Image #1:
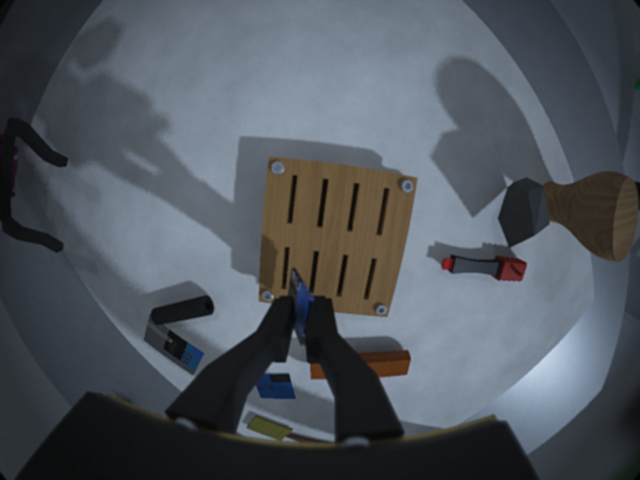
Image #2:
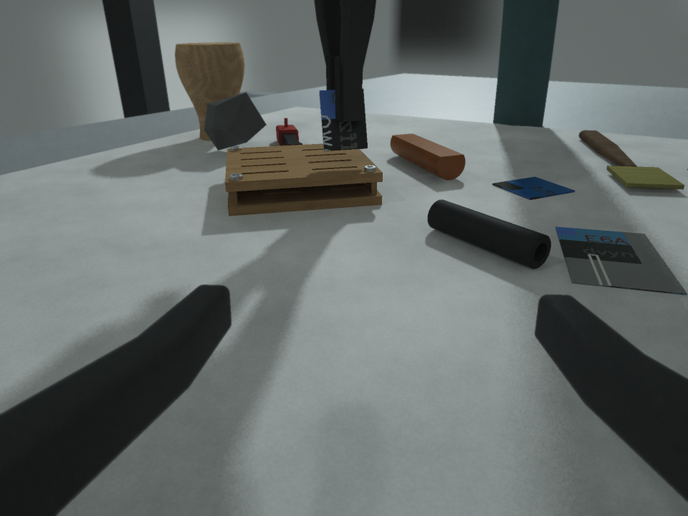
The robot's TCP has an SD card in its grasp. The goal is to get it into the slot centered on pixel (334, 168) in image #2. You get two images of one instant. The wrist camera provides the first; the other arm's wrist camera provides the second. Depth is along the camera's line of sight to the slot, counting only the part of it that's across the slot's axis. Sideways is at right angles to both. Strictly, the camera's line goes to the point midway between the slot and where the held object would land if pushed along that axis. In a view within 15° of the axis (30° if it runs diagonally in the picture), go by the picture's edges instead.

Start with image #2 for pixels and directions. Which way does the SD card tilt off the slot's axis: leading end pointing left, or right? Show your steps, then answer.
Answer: Leading end at (345, 149)
10 mm back along its center line: (344, 131)
If it were straight, that would be at (345, 131)
The difference has a component of 1.2 px left
At about 1.85 px/mm, that's 1.2 / 1.85 = 0.6 mm
Its tail end leans asin(0.6 / 10) = 3° that way, so its leading end points right
Final answer: right
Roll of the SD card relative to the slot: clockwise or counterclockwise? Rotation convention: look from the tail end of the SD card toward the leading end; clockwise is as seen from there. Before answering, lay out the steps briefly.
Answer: Across its leading end, its midline runs from (324, 151) to (367, 148)
Matched to the slot, that would run from (324, 150) to (367, 148)
So it's rolled about 2° clockwise
Final answer: clockwise
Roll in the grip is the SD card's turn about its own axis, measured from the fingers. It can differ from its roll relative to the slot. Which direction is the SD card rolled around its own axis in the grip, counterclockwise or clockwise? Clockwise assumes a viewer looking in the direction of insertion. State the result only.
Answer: clockwise
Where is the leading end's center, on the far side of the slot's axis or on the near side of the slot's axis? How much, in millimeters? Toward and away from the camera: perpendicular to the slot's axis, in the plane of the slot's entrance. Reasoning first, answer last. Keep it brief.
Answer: Image #2: leading end at (345, 149), slot at (334, 168)
Image #1: leading end at (290, 288), slot at (285, 268)
Let g be the gap along the axis, d the offset away from image #2's camera, and s the offset to the right in image #2
s ≈ 6.2 mm
In image #2 it looks 9.8 mm out along the axis: 0.97 g + 0.26 d = 9.8
In image #1 it looks 6.6 mm across the axis (right is positive): 0.99 d + 0.14 s = 6.6
Solving: g = 8.6 mm, d = 5.8 mm
Final answer: 5.8 mm to the far side
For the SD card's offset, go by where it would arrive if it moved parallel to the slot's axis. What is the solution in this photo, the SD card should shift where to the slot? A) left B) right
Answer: A
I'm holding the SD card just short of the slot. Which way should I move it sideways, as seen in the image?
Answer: Left.
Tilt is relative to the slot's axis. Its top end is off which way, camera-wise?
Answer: Away from the camera.
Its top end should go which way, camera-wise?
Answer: Toward the camera.
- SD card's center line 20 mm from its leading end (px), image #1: (299, 308)
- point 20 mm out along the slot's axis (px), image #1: (278, 284)
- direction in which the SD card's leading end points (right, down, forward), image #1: [-0.32, -0.28, 0.91]
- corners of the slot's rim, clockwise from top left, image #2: (311, 168), (356, 166), (357, 167), (312, 170)
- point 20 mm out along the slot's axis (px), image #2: (334, 130)
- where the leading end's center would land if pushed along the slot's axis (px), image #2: (346, 165)
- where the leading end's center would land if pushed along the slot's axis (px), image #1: (292, 282)
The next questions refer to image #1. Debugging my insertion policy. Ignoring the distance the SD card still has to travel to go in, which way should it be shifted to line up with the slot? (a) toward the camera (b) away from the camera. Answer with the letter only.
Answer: a
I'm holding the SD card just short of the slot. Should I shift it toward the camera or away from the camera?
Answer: I should shift it toward the camera.
